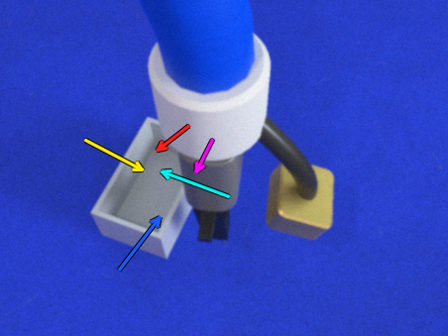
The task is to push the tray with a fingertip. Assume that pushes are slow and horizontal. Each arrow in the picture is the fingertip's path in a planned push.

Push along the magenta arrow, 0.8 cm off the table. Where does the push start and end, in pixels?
From [212, 139] to [196, 171]

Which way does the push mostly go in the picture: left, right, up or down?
down

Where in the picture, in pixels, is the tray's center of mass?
[157, 188]

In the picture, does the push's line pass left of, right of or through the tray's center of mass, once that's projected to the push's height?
Right of it

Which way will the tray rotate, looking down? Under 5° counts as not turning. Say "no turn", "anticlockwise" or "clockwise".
clockwise
